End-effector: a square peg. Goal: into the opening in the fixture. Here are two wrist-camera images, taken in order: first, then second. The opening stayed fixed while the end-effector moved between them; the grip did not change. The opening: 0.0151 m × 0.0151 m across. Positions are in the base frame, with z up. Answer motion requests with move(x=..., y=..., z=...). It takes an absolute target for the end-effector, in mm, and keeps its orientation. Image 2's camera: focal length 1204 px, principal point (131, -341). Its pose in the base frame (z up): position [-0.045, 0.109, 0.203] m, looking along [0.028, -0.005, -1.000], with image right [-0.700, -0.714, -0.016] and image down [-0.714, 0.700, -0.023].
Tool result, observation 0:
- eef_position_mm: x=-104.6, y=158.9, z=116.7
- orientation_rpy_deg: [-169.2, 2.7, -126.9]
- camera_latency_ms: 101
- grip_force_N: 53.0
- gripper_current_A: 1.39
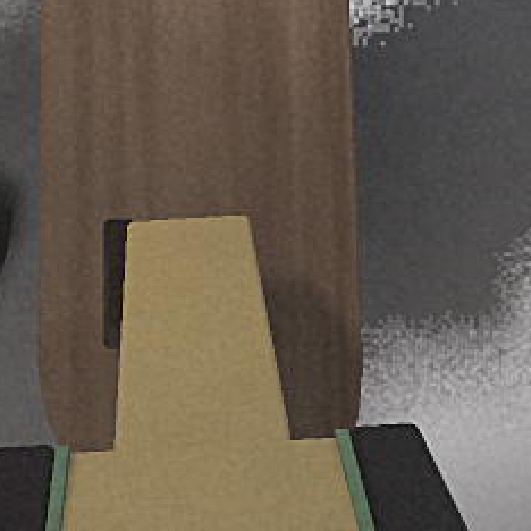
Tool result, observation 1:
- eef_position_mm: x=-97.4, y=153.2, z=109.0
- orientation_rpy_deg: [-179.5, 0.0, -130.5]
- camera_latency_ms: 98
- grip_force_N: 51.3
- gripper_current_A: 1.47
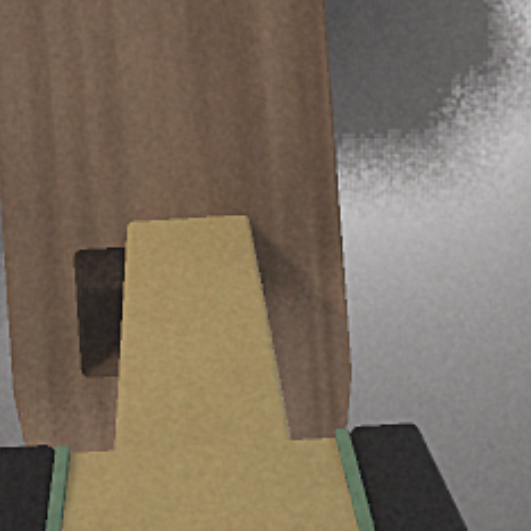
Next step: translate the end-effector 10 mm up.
move(x=-97.4, y=153.2, z=119.0)

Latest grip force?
51.3 N
